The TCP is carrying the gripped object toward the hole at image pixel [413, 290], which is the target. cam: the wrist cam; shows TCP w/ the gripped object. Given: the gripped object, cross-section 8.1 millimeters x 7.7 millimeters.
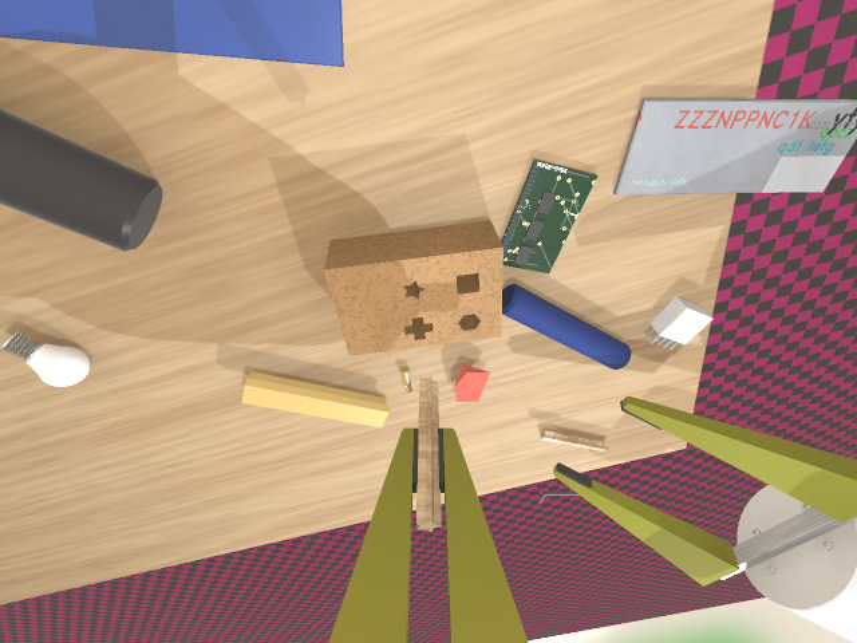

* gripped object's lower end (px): (427, 382)
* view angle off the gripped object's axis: 48 deg
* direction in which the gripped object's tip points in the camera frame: [0.00, -0.63, 0.77]
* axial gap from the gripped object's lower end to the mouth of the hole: 3.72 cm
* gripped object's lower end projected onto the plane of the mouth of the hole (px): (421, 325)
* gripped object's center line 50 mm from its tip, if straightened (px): (440, 497)
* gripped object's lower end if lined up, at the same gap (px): (418, 345)
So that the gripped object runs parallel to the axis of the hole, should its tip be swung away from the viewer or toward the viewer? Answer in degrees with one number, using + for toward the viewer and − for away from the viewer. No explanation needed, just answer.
0
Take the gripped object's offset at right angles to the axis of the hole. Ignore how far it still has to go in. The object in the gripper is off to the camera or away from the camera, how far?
Away from the camera, 20.6 mm.
